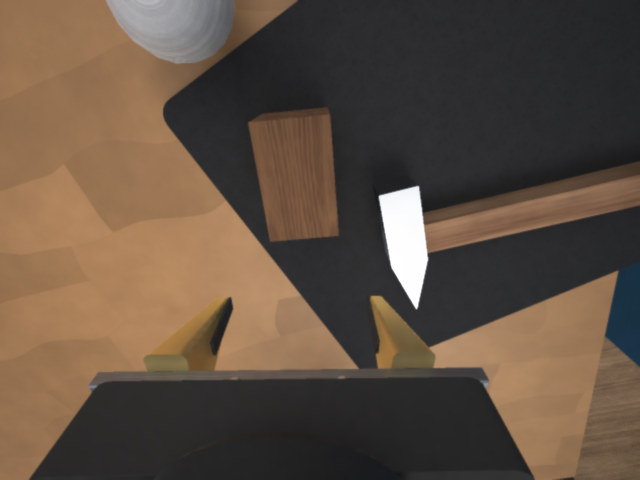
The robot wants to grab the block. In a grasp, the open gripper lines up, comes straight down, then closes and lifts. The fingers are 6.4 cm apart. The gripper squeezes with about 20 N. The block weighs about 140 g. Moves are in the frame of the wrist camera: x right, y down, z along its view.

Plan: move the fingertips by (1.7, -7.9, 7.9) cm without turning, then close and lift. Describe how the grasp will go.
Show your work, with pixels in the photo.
Open fingertips: (286, 173) and (373, 172)
Their height above the table: 3.1 cm
Way in: a finger hits the block at (282, 188).
Answer: A finger hits the block on the way in.

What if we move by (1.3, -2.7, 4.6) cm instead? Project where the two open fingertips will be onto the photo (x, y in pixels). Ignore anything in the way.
(273, 244) and (375, 243)

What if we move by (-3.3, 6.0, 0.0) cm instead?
(164, 428) and (297, 426)

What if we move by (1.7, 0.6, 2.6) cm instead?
(276, 303) and (389, 302)

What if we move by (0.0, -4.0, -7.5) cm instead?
(143, 197) and (412, 194)

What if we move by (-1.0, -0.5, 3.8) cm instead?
(233, 281) and (339, 280)
